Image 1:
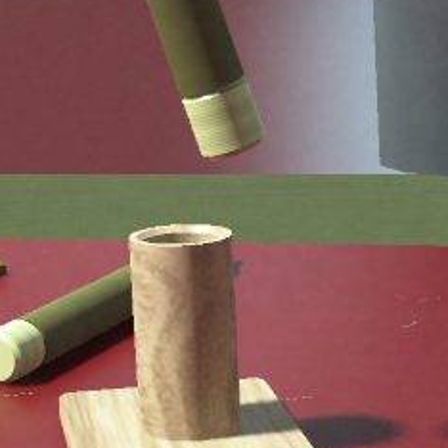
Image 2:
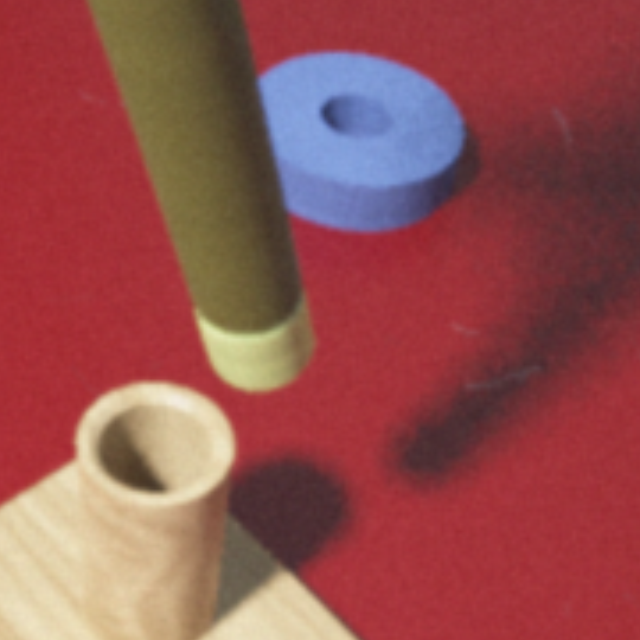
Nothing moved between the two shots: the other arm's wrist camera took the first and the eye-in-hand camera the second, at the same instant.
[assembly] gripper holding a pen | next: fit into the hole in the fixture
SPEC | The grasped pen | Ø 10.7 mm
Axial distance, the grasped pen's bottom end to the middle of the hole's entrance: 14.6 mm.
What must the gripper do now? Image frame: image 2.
Swing the pen's rear end 12 degrees right and 12 degrees away from the camera, pivoting on its leading end. Move the pen 10.5 mm left and 1.8 mm toward the camera. Then slide it straight in.
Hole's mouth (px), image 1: (180, 234)
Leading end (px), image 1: (235, 149)
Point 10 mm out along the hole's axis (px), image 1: (177, 175)
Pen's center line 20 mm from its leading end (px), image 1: (194, 33)
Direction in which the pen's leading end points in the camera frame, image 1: [0.35, 0.92, 0.15]
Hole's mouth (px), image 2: (155, 442)
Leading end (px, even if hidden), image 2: (263, 349)
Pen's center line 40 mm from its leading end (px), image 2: (192, 93)
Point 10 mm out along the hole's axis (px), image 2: (157, 382)
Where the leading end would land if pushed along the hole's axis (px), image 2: (252, 438)
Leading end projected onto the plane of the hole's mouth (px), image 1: (239, 238)

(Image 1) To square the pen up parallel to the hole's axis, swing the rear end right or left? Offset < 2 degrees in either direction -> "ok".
Right

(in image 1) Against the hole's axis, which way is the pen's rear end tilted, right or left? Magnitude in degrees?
Left, 16 degrees
